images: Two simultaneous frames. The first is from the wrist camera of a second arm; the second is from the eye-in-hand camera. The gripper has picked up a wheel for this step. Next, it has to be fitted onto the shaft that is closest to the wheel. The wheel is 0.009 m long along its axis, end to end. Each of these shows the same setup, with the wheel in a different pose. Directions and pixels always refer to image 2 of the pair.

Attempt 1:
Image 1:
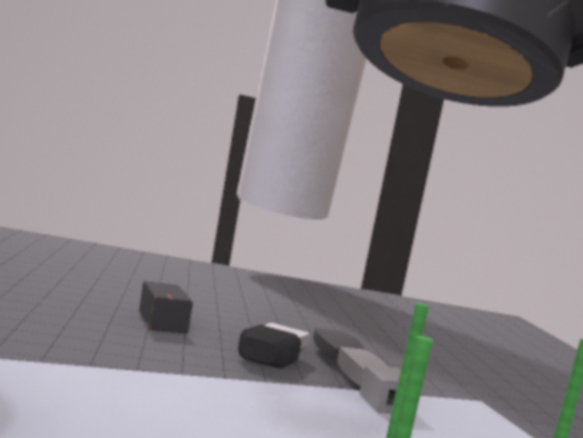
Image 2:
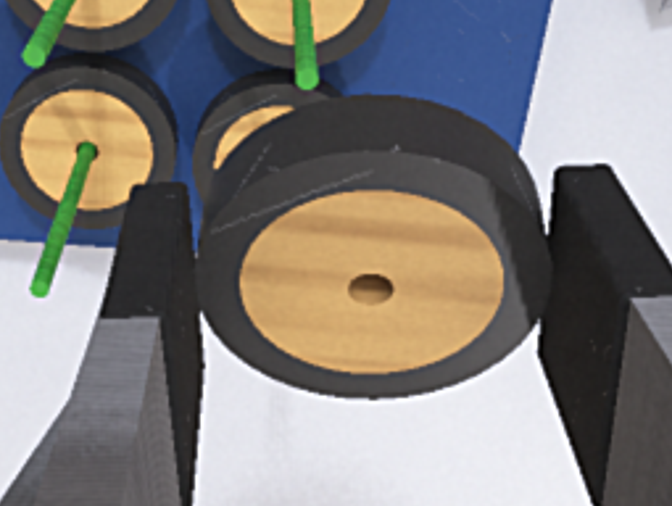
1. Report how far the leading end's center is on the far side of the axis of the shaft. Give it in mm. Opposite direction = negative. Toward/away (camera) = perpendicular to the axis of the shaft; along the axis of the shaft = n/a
-0.6

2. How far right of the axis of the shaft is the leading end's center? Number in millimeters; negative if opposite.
+5.4

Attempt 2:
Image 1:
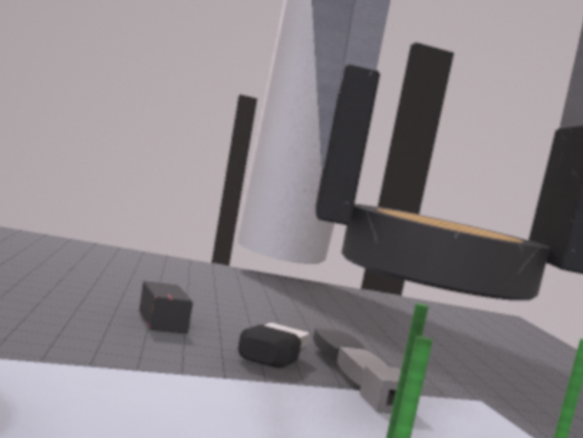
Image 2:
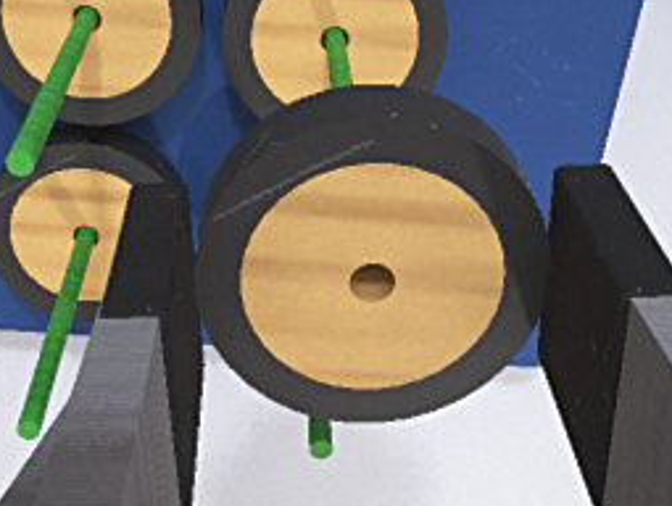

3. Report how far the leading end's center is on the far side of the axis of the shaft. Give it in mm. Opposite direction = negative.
0.0

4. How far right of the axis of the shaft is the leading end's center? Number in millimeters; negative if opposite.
0.0
